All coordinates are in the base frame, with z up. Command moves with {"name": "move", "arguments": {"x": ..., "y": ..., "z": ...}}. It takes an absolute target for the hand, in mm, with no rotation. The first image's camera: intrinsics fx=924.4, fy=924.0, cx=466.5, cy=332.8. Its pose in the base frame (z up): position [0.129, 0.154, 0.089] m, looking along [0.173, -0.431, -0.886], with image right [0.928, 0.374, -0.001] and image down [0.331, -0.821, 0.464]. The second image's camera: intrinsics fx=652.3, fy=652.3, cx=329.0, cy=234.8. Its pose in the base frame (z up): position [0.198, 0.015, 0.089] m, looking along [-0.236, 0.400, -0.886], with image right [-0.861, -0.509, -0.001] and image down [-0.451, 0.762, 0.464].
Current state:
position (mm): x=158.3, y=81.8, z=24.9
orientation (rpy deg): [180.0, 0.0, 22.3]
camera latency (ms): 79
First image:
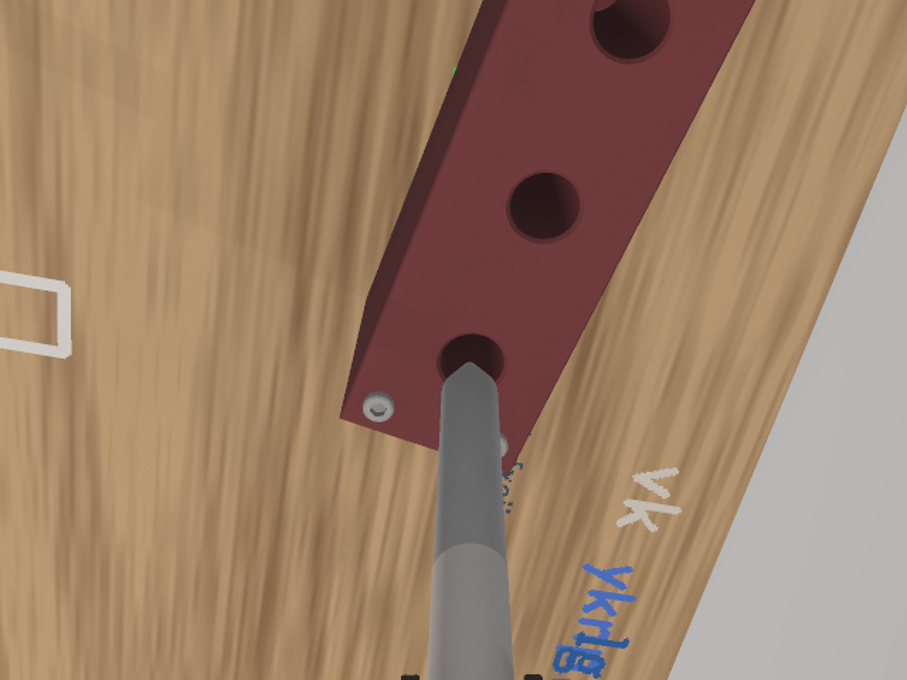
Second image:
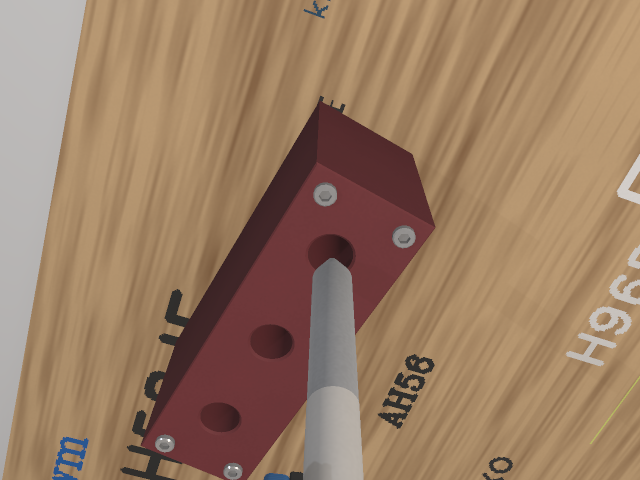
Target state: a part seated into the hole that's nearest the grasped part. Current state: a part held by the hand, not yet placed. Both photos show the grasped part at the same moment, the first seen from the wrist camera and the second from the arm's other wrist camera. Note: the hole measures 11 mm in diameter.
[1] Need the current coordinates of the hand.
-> x=158.3, y=81.8, z=24.9
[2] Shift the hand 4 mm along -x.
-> {"name": "move", "arguments": {"x": 154.3, "y": 81.8, "z": 24.9}}
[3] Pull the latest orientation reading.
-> [180.0, 0.0, 22.3]
